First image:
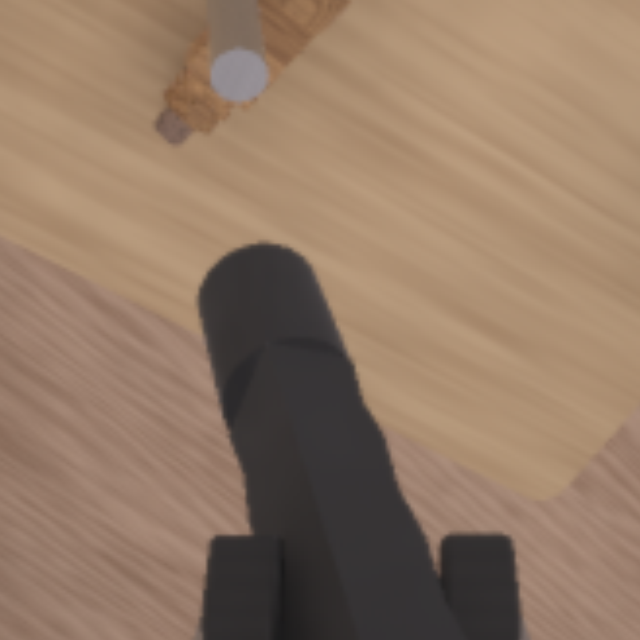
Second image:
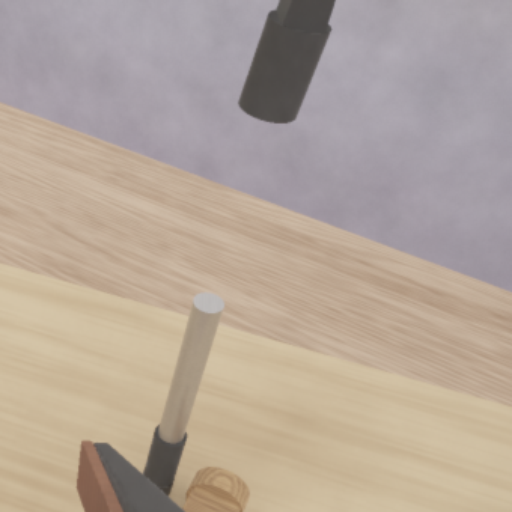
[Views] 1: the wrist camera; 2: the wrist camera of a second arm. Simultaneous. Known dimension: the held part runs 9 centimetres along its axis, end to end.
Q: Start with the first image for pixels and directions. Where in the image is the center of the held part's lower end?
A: (258, 296)
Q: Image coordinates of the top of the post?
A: (239, 75)
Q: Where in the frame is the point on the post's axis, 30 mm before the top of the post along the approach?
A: (246, 149)
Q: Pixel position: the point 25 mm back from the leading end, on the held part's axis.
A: (294, 408)
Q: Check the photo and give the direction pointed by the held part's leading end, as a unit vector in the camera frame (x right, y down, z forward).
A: [-0.24, -0.33, 0.91]
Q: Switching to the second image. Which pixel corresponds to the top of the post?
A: (208, 302)
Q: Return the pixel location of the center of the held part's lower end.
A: (266, 110)
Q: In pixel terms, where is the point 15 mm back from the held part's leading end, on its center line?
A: (287, 53)
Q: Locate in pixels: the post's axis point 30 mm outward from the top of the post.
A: (229, 229)
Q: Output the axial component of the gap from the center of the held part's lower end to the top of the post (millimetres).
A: 70.0
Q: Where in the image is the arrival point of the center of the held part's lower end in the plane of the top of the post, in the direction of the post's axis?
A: (209, 305)
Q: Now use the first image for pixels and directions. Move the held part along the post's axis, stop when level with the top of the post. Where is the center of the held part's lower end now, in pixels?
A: (238, 83)
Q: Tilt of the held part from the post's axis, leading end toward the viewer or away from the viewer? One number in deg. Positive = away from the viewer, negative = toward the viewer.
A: +2
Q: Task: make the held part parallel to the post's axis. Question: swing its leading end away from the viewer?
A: No
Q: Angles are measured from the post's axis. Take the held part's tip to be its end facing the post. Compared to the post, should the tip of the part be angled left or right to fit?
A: Right.
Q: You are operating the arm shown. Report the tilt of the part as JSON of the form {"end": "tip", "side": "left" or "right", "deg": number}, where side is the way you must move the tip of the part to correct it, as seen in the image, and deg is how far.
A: {"end": "tip", "side": "right", "deg": 7}
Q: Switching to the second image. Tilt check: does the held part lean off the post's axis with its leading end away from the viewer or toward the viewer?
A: Toward
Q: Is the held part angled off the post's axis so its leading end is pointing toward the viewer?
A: Yes
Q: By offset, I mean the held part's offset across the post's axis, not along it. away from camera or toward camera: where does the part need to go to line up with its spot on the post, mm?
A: away from camera, 1.4 mm
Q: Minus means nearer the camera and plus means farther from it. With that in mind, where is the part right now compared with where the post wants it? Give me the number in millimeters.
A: -1.4 mm
